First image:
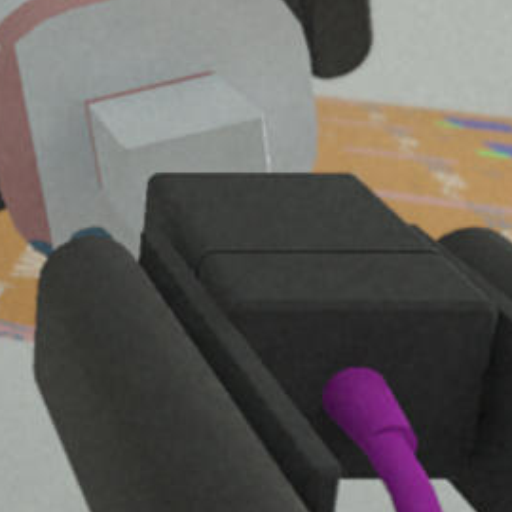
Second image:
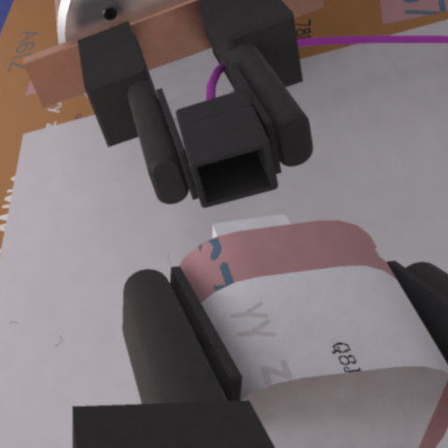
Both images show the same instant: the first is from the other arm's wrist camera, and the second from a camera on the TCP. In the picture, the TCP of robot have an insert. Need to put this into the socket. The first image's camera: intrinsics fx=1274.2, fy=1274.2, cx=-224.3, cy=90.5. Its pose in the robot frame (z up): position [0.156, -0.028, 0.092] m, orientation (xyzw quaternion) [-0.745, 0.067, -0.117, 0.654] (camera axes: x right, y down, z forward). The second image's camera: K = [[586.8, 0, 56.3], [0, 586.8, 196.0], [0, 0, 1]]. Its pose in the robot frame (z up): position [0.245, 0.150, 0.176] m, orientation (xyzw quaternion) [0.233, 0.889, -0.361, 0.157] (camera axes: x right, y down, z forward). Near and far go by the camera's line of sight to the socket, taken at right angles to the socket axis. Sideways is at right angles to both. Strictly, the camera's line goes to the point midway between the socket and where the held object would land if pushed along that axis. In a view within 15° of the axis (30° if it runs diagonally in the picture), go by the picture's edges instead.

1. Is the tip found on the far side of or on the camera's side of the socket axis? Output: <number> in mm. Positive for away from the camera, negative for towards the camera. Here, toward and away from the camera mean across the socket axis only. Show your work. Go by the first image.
The first image: tip at (201, 178), socket at (244, 246)
The second image: tip at (246, 237), socket at (234, 177)
Let g be the gap along the axis, d the offset away from the first image's camera, and s the offset to the right in the first image
s ≈ 0.6 mm
In the first image it looks 7.7 mm out along the axis: 0.51 g - 0.86 d = 7.7
In the second image it looks 12.3 mm out along the axis: 0.63 g + 0.58 d - 0.51 s = 12.3
Solving: g = 18.3 mm, d = 1.9 mm
So: +1.9
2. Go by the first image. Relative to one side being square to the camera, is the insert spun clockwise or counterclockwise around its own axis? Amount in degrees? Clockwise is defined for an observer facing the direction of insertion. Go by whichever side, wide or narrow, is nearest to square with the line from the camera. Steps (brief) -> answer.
Across its tip, its midline runs from (135, 194) to (267, 162)
Square to the camera, that would run from (149, 222) to (254, 133)
So it's rolled about 31° counterclockwise
So: 31° counterclockwise
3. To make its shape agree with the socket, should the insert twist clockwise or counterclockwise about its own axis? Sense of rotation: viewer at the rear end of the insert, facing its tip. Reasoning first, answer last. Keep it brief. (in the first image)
Across its tip, its midline runs from (135, 194) to (267, 162)
Matched to the socket, that would run from (134, 180) to (267, 176)
So it's rolled about 13° clockwise
So: Counterclockwise
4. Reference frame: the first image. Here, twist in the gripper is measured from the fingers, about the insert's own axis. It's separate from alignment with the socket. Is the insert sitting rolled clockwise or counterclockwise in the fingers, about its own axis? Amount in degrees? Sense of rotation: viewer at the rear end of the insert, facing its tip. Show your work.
Across its tip, its midline runs from (135, 194) to (267, 162)
Square in the fingers, that would run from (137, 202) to (265, 154)
So it's rolled about 8° counterclockwise
So: 8° counterclockwise
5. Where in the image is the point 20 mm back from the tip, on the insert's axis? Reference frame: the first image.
(140, 113)
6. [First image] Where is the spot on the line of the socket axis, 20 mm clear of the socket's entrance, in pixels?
(181, 162)
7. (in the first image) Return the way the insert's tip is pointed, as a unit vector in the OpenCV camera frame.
[0.03, 0.31, -0.95]
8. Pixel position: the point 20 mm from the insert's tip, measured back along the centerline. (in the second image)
(280, 313)
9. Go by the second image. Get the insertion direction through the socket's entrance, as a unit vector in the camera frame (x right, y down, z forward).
[0.03, -0.62, 0.78]
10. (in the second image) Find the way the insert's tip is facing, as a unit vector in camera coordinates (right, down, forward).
[-0.04, -0.61, 0.79]
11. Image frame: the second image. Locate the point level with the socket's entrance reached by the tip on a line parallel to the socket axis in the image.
(228, 182)
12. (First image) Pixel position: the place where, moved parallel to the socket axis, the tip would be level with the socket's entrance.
(261, 257)
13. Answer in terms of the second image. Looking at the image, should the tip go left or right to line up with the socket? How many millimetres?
1.6 mm right
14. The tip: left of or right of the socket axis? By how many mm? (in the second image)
1.6 mm left
